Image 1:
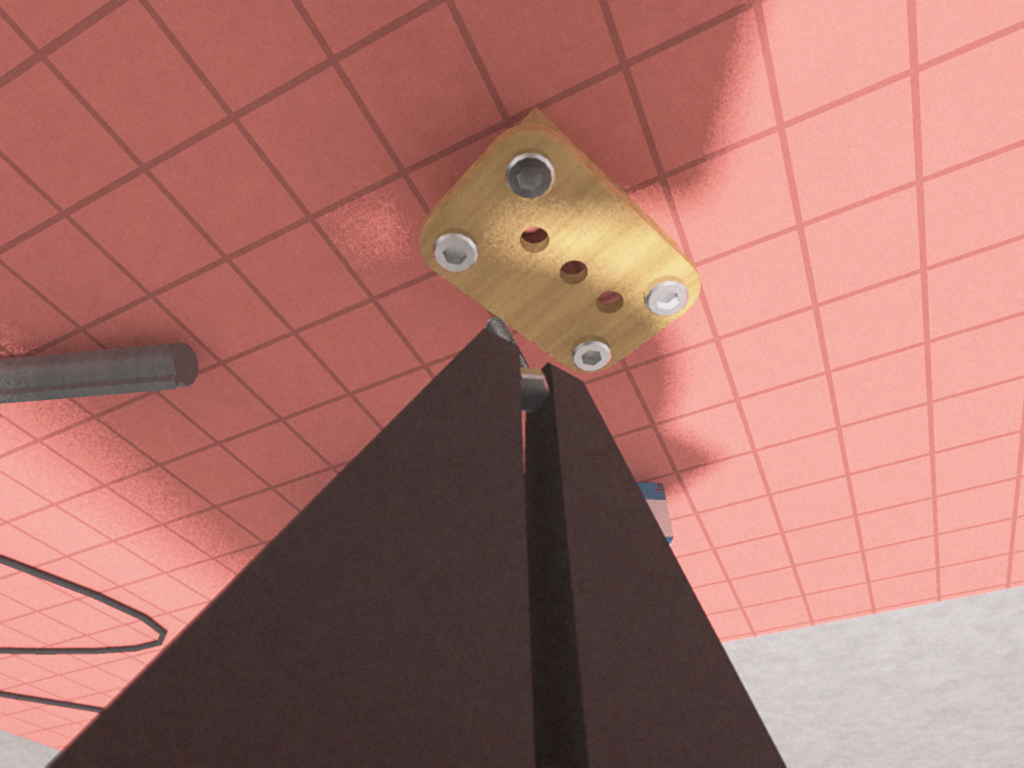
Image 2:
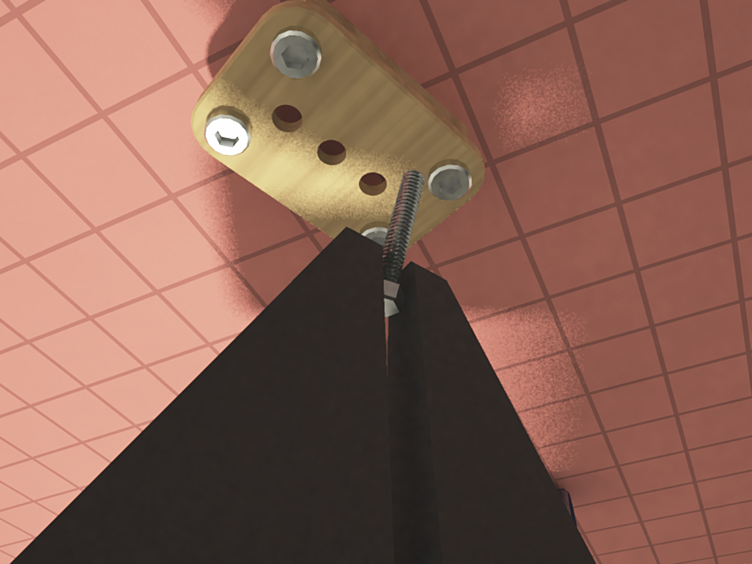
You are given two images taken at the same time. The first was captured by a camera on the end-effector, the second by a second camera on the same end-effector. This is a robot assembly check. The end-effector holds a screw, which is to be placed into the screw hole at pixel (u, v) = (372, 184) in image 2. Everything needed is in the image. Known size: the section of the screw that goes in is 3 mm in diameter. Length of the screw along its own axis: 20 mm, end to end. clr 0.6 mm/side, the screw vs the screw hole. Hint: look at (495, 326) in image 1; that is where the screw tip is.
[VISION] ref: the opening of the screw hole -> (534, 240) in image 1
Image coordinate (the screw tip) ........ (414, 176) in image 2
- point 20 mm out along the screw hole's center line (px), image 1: (537, 327)
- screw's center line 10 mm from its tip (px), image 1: (510, 357)
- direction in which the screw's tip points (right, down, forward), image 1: [-0.22, -0.46, 0.86]
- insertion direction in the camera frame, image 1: [0.01, -0.68, 0.73]
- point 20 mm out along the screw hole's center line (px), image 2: (371, 274)
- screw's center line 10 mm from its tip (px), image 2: (397, 237)
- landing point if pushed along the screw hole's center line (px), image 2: (411, 137)
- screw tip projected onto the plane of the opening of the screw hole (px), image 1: (497, 286)
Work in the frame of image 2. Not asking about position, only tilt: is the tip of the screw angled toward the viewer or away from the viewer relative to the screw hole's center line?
toward
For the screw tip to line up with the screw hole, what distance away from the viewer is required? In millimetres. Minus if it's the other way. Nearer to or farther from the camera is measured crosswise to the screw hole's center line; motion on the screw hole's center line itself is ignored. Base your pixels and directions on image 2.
8
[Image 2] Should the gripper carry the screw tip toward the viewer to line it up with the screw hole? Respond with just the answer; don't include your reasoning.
no
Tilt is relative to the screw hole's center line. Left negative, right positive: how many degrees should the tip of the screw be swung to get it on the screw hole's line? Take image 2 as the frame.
-13°
